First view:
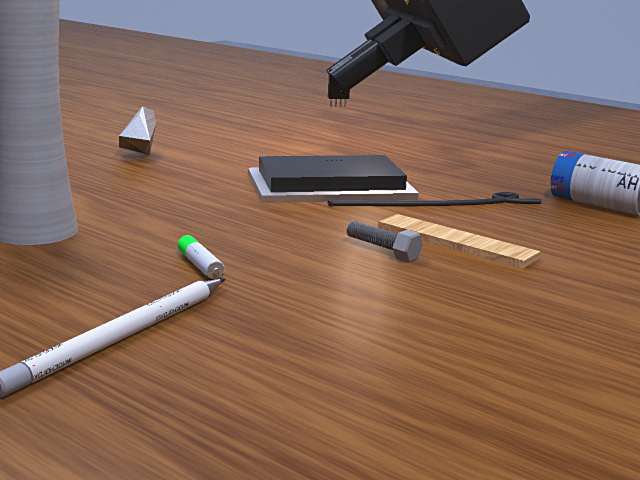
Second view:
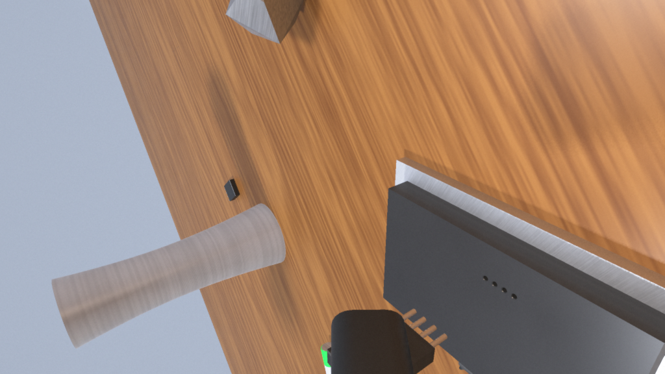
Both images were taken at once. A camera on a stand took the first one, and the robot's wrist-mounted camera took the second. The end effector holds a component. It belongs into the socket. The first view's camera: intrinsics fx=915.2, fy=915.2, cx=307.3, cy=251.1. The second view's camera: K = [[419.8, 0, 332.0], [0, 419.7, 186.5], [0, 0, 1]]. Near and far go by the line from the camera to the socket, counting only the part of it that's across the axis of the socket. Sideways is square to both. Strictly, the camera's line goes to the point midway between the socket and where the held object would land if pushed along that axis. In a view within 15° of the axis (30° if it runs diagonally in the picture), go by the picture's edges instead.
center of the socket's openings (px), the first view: (334, 160)
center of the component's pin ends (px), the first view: (338, 106)
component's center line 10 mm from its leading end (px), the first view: (338, 92)
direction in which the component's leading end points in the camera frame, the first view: [-0.04, 0.94, 0.35]
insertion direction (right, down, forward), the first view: [-0.04, 0.94, 0.34]
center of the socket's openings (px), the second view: (499, 287)
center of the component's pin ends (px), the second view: (429, 323)
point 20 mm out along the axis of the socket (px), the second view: (457, 315)
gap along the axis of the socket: 36.7 mm
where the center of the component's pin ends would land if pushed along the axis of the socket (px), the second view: (514, 267)
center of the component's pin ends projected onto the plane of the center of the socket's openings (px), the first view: (335, 156)
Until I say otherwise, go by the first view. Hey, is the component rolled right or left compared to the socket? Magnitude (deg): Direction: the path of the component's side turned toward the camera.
0°
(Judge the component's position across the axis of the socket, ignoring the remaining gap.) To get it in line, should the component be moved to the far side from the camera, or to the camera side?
To the camera side, 10.6 mm.
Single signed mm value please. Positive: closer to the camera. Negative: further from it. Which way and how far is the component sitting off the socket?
-10.6
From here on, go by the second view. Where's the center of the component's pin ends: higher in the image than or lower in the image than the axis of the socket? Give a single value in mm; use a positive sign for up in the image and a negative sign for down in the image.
+2.3
